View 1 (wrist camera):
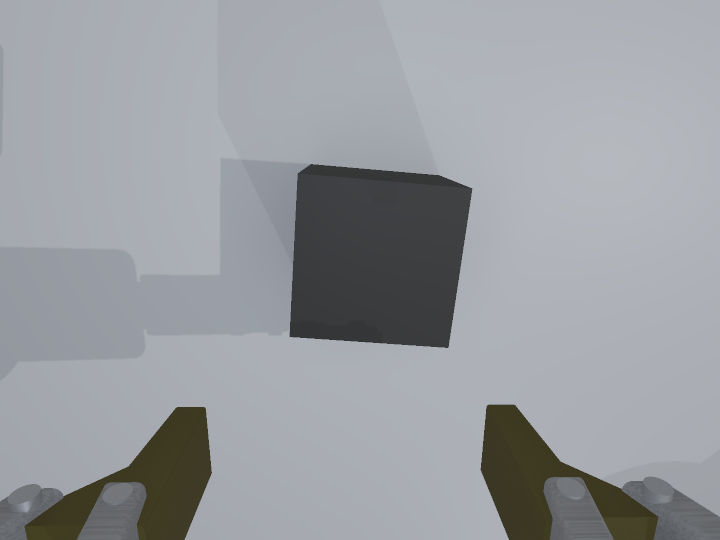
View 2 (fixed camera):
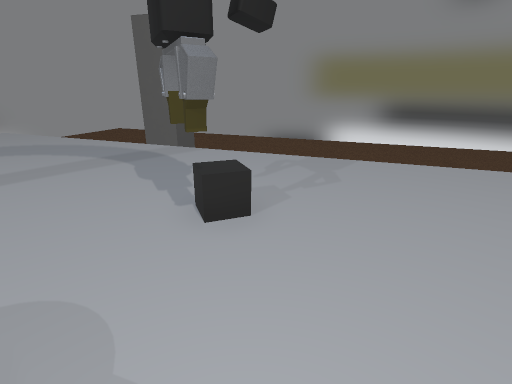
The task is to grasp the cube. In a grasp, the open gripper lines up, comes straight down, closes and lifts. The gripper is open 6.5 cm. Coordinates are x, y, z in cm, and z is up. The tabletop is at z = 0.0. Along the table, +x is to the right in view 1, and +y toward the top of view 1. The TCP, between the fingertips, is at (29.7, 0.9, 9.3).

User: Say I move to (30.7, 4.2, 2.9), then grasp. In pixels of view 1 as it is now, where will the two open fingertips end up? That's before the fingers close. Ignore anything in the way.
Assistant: (281, 245) and (465, 245)

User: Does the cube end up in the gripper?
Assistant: Yes

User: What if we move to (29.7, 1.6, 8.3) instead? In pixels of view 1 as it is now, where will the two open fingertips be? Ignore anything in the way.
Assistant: (218, 392) and (473, 390)

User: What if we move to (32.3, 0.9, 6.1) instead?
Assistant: (326, 372) and (537, 371)
